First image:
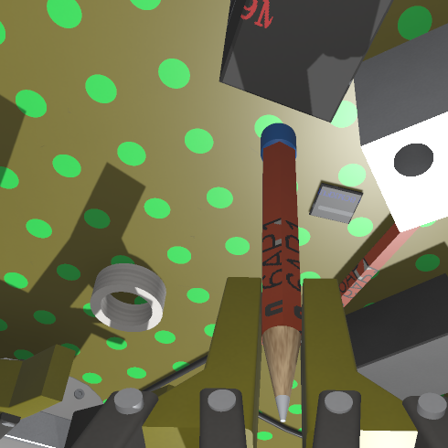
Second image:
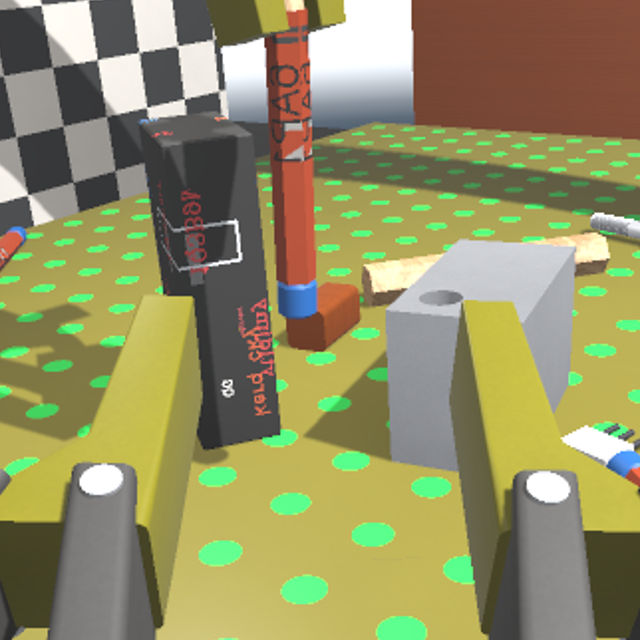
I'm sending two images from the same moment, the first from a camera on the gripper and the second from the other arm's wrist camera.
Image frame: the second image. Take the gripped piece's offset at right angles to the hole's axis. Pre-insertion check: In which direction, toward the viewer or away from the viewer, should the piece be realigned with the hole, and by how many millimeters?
Away from the viewer, 18.4 mm

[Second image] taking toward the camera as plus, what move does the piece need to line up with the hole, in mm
-18.4 mm

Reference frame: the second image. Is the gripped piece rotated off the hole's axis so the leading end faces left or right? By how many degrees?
2.3 degrees left

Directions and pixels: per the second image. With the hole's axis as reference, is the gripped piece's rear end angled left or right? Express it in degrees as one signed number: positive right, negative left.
2.3

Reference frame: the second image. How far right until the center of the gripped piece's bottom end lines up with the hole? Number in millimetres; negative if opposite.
37.8
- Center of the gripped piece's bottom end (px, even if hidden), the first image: [278, 136]
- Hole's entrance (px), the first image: [413, 160]
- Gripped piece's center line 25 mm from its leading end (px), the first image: [279, 194]
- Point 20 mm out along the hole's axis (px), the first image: [421, 203]
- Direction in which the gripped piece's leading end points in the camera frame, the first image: [-0.01, -0.80, 0.59]
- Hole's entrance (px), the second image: [440, 297]
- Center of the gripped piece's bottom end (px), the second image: [297, 313]
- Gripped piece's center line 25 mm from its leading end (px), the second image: [294, 217]
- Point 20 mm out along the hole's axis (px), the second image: [439, 226]
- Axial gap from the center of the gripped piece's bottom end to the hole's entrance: 4.4 mm
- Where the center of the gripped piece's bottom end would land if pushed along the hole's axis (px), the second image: [299, 329]
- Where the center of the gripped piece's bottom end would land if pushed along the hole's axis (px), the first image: [278, 127]
